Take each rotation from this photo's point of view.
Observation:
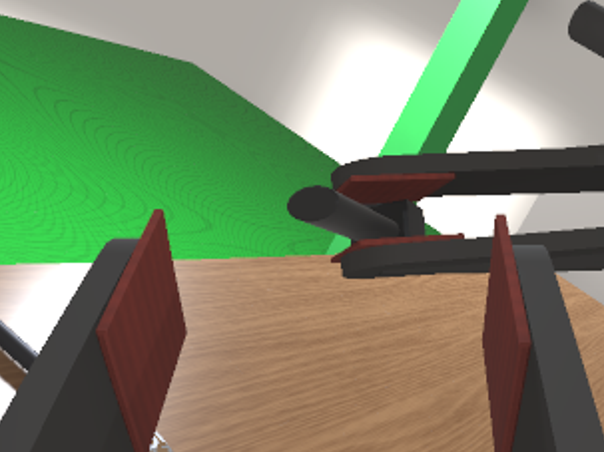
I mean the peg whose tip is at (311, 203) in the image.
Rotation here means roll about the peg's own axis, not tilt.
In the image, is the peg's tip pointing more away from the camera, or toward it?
Toward
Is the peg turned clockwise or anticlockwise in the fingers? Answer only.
Clockwise
